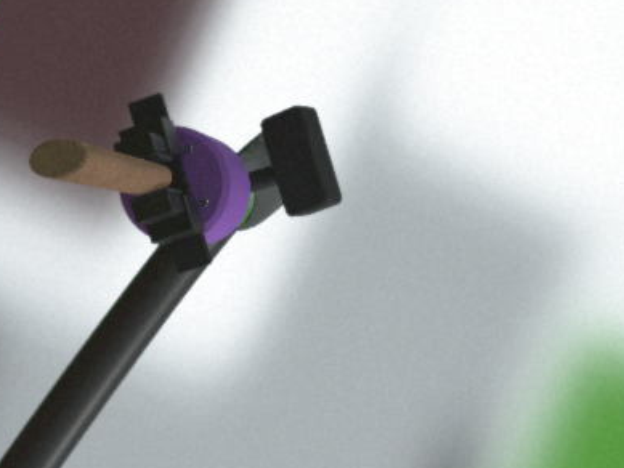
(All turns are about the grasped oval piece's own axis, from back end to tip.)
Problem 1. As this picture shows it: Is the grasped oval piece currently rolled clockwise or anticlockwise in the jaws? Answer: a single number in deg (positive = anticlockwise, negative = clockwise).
-8
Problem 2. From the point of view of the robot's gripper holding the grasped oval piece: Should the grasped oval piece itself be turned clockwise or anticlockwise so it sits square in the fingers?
Clockwise
